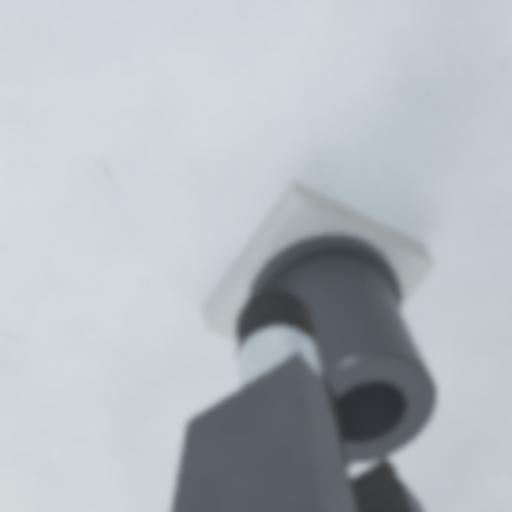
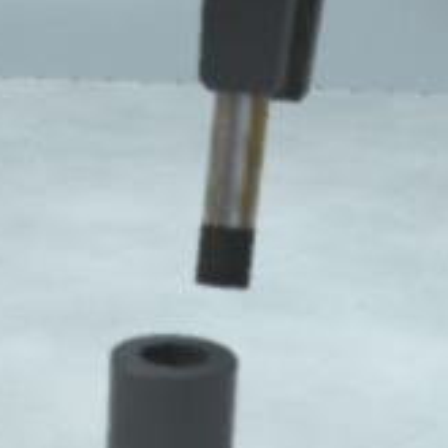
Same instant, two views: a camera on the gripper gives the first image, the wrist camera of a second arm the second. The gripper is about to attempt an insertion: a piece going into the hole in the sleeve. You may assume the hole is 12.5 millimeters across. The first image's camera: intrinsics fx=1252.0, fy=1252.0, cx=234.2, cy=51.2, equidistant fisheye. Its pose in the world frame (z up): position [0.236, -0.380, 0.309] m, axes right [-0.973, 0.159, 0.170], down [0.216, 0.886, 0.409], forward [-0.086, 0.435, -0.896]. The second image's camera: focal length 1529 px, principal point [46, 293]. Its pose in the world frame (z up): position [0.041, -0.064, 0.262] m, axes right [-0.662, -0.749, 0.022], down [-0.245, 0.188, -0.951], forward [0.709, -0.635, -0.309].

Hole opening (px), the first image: [367, 412]
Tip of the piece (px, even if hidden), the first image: [274, 323]
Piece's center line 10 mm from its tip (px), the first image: [277, 357]
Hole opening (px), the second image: [174, 354]
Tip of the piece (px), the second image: [221, 286]
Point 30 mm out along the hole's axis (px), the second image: [182, 187]
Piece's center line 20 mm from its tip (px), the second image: [233, 181]
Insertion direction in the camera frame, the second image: [-0.02, 0.95, 0.31]
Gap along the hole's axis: 5 mm
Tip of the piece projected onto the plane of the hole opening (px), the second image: [220, 309]
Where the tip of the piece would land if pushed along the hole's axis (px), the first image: [267, 304]

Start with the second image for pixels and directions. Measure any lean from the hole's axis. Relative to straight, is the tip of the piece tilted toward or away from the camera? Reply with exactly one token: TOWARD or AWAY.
TOWARD

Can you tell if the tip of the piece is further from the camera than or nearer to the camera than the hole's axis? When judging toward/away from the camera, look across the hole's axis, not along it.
Further

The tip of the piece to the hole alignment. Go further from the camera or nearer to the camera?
Nearer

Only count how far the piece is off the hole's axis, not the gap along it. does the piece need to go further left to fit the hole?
yes

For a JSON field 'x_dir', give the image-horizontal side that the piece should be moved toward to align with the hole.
left

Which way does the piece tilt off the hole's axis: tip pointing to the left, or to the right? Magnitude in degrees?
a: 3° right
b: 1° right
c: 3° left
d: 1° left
c

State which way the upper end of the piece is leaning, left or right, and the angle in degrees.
Right, 3 degrees

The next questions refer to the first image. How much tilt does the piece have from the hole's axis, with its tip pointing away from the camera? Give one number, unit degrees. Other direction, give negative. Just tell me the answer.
13

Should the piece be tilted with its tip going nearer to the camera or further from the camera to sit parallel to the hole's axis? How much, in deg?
13° nearer
